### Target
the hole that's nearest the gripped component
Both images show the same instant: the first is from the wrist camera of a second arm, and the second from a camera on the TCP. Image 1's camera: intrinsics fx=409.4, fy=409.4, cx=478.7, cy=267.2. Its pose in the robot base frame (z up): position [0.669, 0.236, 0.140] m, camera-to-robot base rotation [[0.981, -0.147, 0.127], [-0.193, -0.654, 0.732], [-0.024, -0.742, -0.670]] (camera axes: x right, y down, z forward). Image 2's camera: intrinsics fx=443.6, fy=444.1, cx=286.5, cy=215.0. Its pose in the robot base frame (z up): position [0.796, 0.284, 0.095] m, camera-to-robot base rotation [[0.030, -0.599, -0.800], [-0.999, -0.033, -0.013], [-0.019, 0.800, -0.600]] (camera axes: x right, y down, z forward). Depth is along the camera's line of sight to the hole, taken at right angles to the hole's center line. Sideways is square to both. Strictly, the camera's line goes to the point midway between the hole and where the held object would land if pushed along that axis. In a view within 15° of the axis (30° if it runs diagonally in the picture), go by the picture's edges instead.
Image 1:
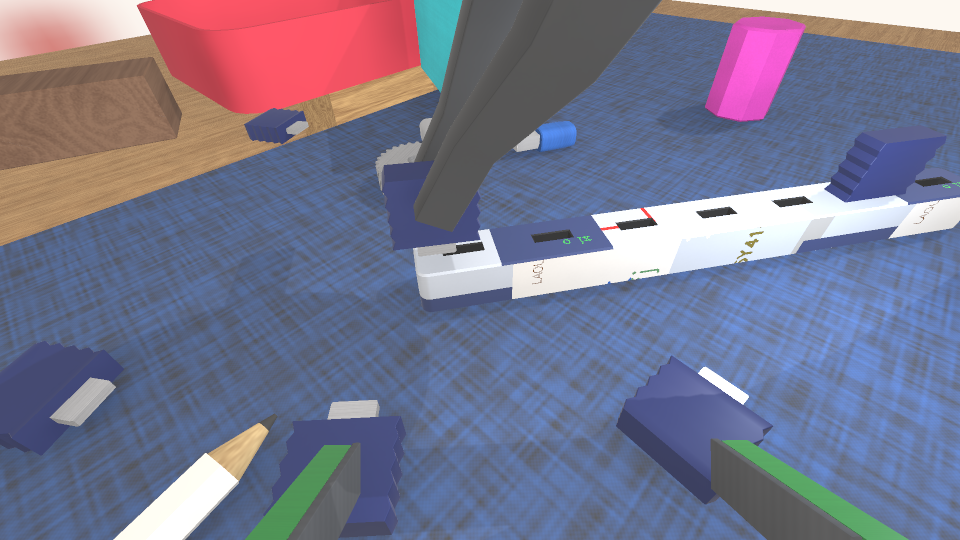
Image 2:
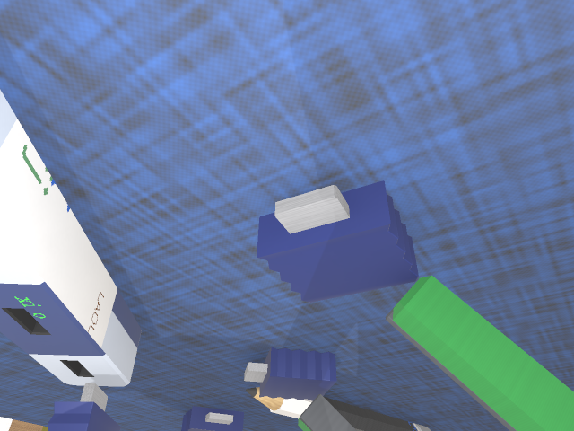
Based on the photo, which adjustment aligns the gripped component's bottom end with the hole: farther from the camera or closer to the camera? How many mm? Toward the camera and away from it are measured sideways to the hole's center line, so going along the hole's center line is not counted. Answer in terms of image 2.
6.5 mm closer
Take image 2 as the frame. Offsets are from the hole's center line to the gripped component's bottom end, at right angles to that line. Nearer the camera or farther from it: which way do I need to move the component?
Nearer the camera.
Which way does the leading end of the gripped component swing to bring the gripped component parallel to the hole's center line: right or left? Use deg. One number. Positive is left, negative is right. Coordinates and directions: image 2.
-0.8
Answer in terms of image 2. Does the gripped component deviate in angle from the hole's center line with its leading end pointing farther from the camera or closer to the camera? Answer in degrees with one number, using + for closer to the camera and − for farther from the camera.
-1.9
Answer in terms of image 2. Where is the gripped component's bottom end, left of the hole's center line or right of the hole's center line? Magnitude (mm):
5.9 mm right
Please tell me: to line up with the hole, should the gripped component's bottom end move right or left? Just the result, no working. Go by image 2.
left
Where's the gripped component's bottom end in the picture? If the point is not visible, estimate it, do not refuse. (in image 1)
(437, 251)
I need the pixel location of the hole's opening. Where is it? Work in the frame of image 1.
(462, 248)
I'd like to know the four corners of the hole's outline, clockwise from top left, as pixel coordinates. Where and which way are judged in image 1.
(442, 247), (481, 242), (483, 249), (444, 255)
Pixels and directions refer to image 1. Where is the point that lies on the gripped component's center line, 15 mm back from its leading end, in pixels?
(433, 210)
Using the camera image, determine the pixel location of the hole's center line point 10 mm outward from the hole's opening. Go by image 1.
(461, 222)
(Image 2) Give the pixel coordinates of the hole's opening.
(77, 369)
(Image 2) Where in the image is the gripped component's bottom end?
(97, 390)
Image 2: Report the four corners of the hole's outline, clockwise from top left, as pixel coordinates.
(61, 360), (76, 361), (92, 376), (79, 376)
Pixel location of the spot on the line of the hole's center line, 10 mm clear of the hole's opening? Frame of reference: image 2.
(65, 411)
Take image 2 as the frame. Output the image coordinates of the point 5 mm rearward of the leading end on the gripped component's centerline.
(92, 410)
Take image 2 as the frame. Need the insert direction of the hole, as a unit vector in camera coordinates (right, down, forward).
[0.02, -0.80, 0.60]
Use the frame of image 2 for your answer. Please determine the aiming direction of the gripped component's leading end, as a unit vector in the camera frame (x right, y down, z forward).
[-0.01, -0.79, 0.62]
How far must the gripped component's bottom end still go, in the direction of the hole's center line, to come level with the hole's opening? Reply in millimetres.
2.8 mm
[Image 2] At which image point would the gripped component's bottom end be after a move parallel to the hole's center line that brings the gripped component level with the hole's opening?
(99, 379)
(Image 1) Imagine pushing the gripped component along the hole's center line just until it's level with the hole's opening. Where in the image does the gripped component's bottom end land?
(437, 258)
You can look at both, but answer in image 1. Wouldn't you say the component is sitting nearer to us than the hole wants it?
Yes
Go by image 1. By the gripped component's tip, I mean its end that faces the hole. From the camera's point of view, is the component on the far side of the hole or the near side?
The near side
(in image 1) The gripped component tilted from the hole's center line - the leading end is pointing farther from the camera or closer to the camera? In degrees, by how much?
1.4° farther
